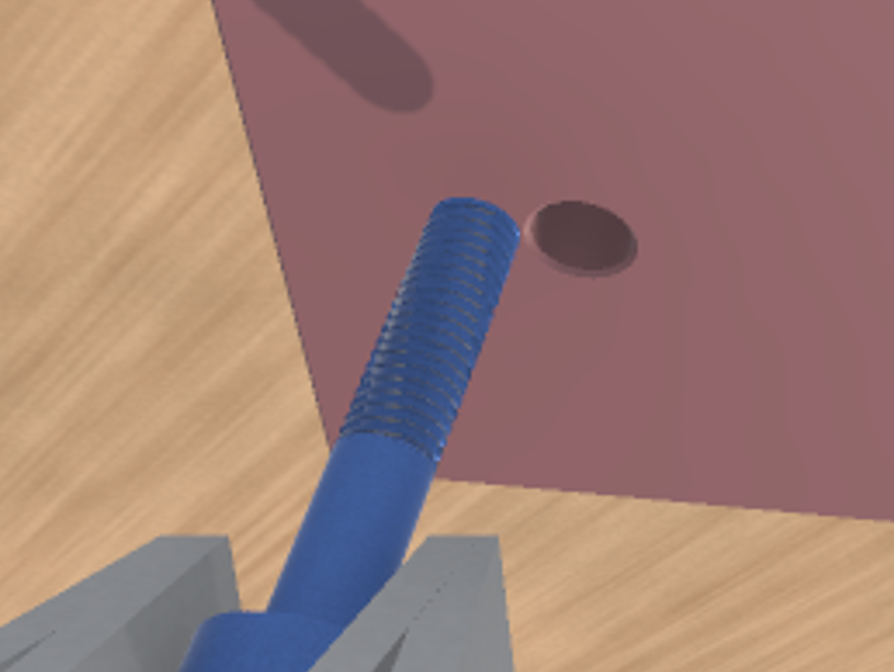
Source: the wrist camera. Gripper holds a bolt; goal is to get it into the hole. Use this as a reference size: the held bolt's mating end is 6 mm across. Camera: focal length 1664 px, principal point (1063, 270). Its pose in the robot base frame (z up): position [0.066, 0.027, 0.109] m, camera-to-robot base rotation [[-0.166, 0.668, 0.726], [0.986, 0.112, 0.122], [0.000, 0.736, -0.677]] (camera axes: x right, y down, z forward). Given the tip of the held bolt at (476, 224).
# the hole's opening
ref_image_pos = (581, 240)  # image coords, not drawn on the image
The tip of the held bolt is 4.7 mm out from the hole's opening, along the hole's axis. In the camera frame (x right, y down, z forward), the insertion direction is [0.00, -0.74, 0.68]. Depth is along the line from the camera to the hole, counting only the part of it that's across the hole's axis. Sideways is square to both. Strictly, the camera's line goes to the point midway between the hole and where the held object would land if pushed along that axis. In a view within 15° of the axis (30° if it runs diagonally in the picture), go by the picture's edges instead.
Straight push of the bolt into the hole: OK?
Not yet. Tilt the bolt's rear end 2° to the right and 5° toward the viewer, pivoting on its tip. Shift the bolt 6.8 mm to the right and 4.0 mm away from the viewer. Then slide it straight in.
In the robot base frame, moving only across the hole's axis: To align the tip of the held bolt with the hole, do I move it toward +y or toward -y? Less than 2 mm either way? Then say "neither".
+y
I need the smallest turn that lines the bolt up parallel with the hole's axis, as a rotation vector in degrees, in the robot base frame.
[-4, -4, 0]
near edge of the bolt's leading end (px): (483, 198)
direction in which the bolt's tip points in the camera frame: [0.07, -0.77, 0.63]
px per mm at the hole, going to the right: 14.8
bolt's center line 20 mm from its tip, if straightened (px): (393, 474)
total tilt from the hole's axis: 5°
